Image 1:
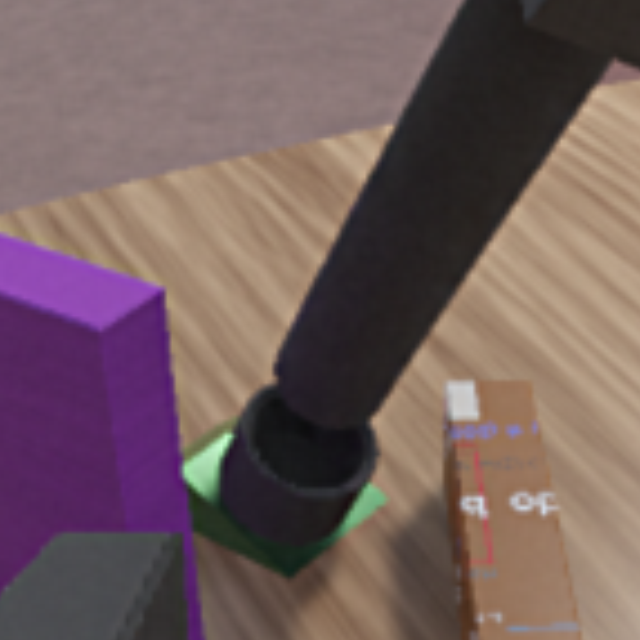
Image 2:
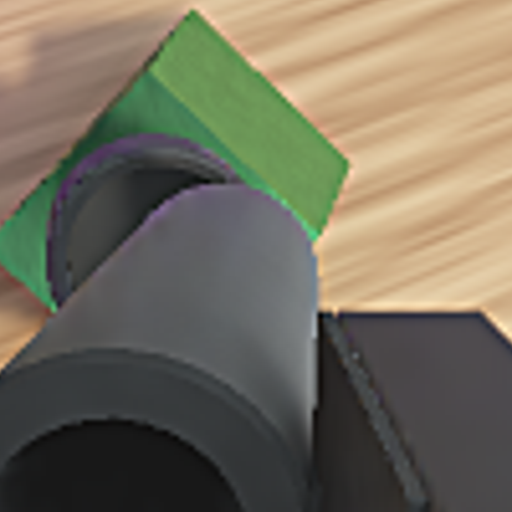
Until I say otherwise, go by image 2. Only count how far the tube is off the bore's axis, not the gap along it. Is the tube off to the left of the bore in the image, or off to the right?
It's off to the right.
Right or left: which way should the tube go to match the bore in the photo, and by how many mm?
Left, 7.3 mm
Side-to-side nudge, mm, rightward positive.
-7.3 mm
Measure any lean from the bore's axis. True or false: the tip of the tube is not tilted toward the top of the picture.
True
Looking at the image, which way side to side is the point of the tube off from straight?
Right
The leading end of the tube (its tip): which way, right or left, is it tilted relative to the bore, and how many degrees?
Right, 8°
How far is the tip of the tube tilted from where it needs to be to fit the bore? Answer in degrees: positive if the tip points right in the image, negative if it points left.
+8°
